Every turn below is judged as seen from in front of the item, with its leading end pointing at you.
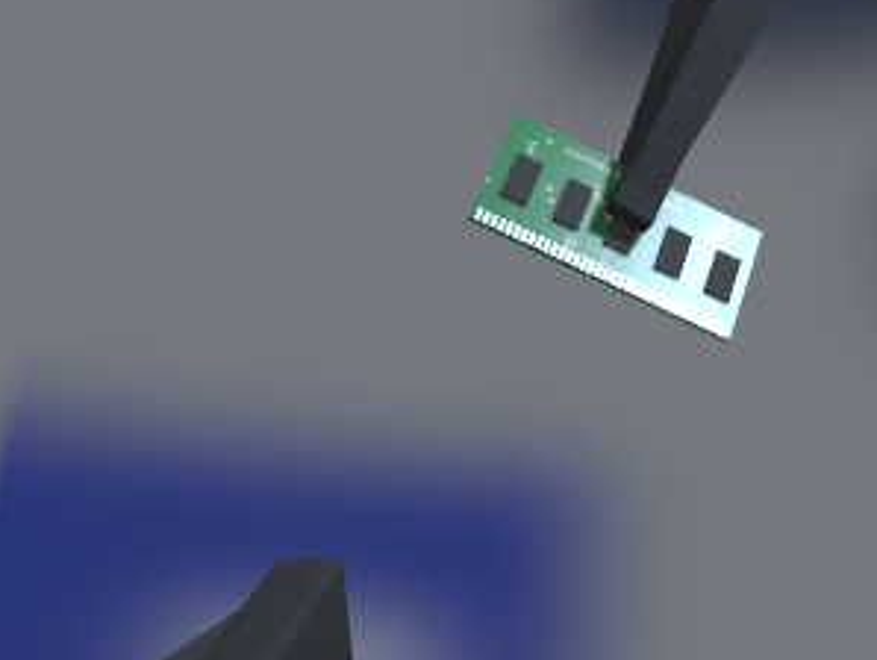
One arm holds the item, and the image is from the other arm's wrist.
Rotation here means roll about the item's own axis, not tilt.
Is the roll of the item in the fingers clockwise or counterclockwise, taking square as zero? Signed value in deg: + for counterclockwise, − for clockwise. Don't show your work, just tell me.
4.5

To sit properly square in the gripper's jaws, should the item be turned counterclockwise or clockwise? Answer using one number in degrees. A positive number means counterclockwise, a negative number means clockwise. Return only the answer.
-4.5
